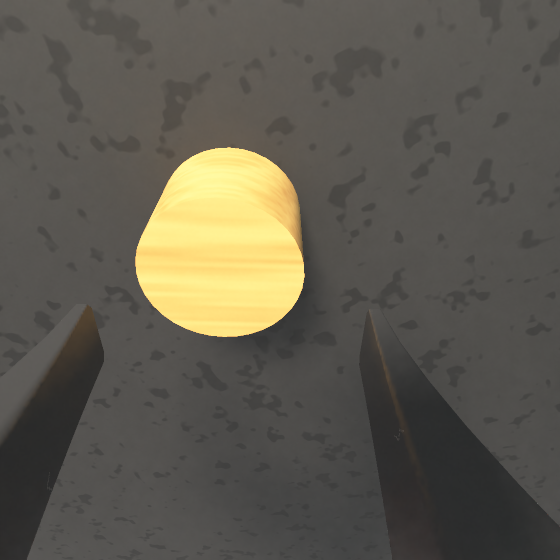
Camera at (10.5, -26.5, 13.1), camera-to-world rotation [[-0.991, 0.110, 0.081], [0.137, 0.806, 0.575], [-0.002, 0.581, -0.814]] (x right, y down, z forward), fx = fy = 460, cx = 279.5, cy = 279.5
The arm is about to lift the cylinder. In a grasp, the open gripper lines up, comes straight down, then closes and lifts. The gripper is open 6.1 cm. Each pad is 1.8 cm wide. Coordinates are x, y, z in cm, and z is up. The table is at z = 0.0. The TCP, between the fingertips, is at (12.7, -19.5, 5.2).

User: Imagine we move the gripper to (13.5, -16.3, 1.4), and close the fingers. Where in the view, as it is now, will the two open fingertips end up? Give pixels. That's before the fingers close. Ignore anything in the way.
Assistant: (146, 329) and (326, 332)

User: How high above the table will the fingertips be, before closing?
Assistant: 1.4 cm

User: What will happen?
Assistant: The fingers miss it, and close on air.
